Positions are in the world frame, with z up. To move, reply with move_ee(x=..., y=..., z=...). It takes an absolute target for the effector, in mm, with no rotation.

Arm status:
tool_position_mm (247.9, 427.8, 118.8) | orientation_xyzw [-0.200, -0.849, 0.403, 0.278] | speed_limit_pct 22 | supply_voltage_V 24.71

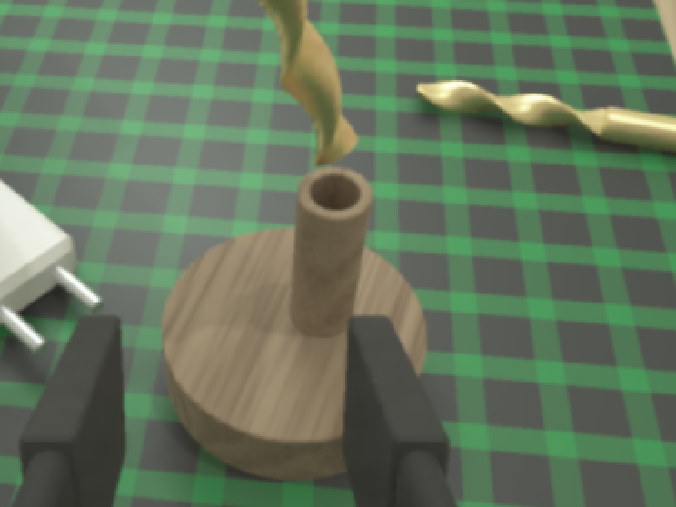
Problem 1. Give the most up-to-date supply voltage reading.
24.71 V

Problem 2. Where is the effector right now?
(247.9, 427.8, 118.8)

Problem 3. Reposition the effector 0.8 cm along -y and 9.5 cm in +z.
move_ee(x=247.9, y=419.8, z=213.8)

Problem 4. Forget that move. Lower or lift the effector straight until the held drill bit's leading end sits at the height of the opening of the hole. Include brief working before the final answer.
Now at (247.9, 427.8, 118.8)
Move by (0.0, 0.0, -11.2)
x: 247.9 + 0.0 = 247.9
y: 427.8 + 0.0 = 427.8
z: 118.8 - 11.2 = 107.6
=> move_ee(x=247.9, y=427.8, z=107.6)
